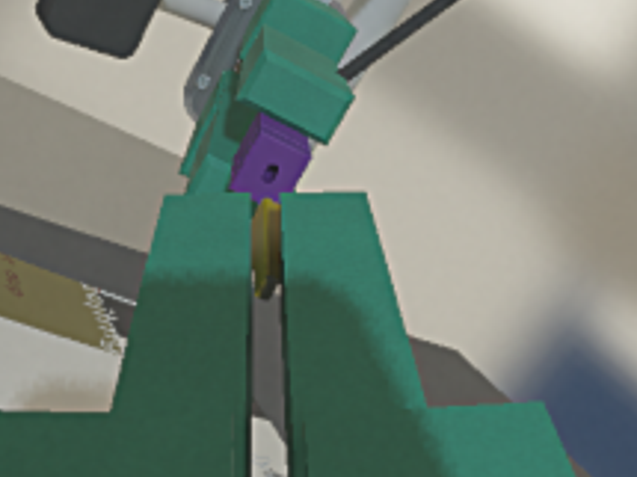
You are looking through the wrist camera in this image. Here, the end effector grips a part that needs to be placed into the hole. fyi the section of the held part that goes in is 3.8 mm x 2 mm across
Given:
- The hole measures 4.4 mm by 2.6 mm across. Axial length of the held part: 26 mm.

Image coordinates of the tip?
[264, 204]

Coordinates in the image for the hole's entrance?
[270, 173]

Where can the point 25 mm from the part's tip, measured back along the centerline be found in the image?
[267, 286]

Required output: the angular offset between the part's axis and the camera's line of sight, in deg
28.2°

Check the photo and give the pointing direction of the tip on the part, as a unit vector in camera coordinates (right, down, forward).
[-0.04, -0.53, 0.85]

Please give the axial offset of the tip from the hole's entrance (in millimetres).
22.4 mm

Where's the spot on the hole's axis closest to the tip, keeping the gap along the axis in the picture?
[271, 212]

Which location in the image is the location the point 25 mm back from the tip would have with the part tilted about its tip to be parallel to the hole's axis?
[265, 263]

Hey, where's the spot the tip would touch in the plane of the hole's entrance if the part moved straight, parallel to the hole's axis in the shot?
[264, 166]

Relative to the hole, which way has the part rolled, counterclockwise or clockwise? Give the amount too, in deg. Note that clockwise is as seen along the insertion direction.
Unclear from this view: somewhere between 26.0° clockwise and 12.0° counterclockwise. I'd look again from closer, or from another side.

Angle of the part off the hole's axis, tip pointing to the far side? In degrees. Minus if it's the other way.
-8.6

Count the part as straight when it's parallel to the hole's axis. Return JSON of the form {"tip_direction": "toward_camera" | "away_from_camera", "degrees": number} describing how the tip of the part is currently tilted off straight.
{"tip_direction": "toward_camera", "degrees": 8.6}

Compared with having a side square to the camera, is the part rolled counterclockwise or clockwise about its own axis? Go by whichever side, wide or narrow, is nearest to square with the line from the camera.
clockwise

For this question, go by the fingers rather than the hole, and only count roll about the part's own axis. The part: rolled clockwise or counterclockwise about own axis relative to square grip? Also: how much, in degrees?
Hard to tell from this view: somewhere between 32.0° clockwise and 6.0° counterclockwise. I'd look again from closer, or from another side.

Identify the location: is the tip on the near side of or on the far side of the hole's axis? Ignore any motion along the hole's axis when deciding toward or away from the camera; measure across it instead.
near side

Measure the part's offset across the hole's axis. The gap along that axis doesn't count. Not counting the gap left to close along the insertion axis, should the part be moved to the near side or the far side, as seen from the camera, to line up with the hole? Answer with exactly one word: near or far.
far
